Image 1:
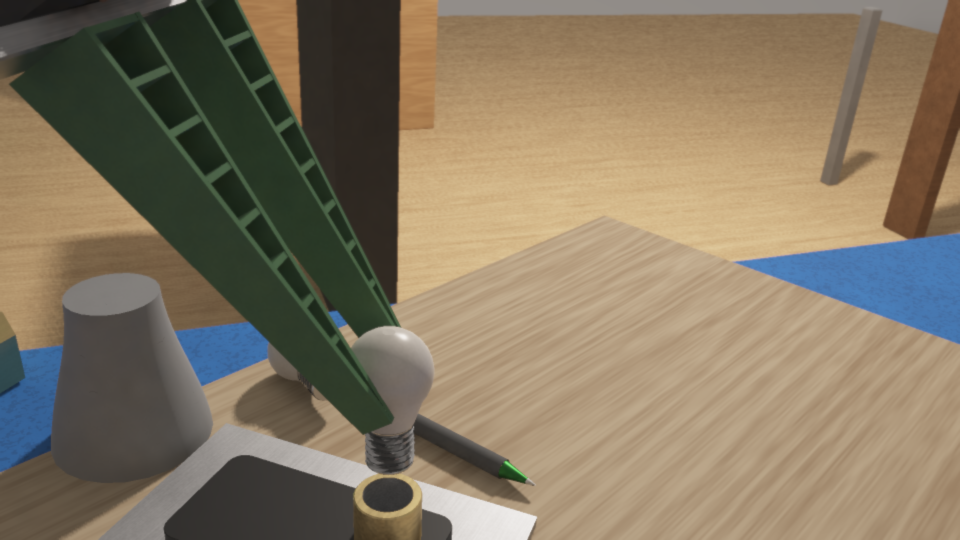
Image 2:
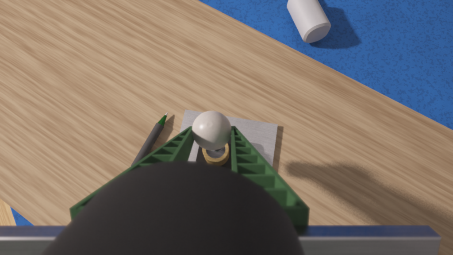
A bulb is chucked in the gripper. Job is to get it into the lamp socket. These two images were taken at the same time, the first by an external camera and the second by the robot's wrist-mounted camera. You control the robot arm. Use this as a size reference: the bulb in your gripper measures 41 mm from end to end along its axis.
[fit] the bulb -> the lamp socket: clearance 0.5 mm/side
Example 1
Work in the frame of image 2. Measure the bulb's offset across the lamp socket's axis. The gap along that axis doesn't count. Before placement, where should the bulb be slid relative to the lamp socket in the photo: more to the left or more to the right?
It should be slid more to the left.

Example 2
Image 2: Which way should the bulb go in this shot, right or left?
It should go left.

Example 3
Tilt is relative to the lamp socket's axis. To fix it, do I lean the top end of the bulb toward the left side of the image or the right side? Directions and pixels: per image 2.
Right side

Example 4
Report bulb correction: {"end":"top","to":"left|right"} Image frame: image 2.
{"end":"top","to":"right"}

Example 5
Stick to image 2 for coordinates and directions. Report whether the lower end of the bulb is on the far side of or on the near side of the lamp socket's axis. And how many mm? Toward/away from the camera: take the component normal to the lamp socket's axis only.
far side, 1 mm

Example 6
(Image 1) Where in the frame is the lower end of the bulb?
(389, 461)

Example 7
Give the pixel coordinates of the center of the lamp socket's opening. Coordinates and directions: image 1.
(388, 494)

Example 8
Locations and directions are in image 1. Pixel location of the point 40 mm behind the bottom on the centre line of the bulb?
(388, 336)

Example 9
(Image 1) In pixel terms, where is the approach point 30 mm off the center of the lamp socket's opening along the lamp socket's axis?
(388, 410)

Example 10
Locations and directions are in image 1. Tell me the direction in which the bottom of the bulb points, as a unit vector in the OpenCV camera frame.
[-0.04, 0.91, 0.41]

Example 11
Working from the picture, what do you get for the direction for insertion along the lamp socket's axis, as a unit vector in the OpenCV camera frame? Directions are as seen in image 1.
[-0.05, 0.90, 0.44]

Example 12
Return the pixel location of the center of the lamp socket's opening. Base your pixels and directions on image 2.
(215, 148)

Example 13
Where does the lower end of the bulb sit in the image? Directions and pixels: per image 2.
(216, 142)

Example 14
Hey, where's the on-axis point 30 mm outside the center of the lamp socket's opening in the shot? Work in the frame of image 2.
(213, 136)

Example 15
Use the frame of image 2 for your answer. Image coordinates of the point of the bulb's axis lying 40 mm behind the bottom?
(209, 125)

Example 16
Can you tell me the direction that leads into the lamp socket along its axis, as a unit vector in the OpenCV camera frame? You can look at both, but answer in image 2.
[0.02, 0.33, 0.94]

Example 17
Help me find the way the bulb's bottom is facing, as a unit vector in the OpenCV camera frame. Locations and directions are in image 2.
[0.06, 0.31, 0.95]

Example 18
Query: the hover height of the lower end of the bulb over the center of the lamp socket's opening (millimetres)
13 mm

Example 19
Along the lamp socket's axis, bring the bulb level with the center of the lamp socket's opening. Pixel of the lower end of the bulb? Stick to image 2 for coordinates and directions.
(217, 147)

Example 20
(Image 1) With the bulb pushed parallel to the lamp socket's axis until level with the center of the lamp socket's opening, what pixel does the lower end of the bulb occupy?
(389, 497)
